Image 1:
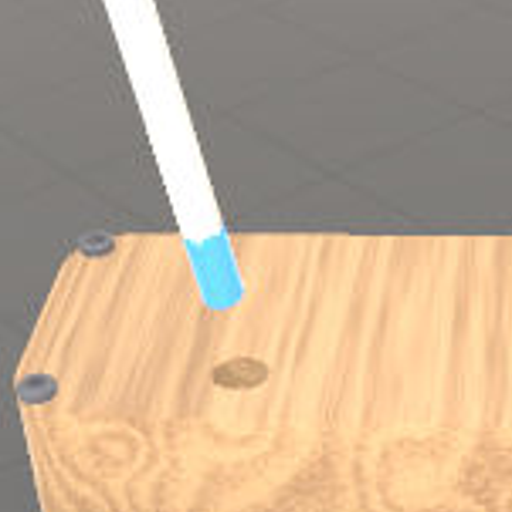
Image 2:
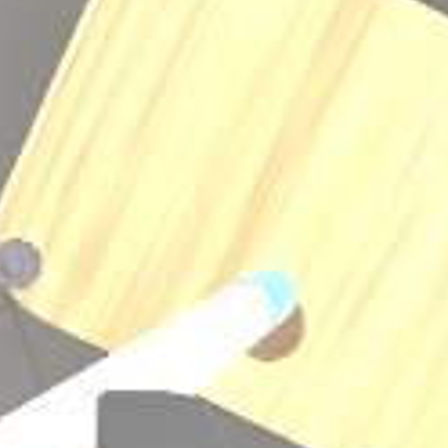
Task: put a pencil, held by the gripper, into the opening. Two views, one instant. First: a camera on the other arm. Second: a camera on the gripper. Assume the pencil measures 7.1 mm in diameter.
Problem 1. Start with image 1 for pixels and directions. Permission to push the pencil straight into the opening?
Not yet. Tilt the pencil's rear end 10.3° right, pivoting on its leading end. Shift the pencil 0.13 cm right and 0.62 cm closer to the camera. Then guide it straight in.
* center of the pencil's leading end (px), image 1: (225, 300)
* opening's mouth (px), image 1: (240, 372)
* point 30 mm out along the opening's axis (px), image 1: (224, 216)
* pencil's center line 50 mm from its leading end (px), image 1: (136, 23)
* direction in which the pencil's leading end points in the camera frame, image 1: [0.26, 0.72, 0.64]
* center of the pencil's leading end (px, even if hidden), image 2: (269, 295)
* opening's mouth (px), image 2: (268, 326)
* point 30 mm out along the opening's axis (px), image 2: (264, 383)
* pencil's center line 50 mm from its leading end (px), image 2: (172, 363)
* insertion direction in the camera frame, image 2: [0.10, -0.25, 0.96]
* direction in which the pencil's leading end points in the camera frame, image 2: [0.27, -0.18, 0.95]
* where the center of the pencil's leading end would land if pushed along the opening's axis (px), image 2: (270, 279)
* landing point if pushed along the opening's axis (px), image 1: (230, 352)
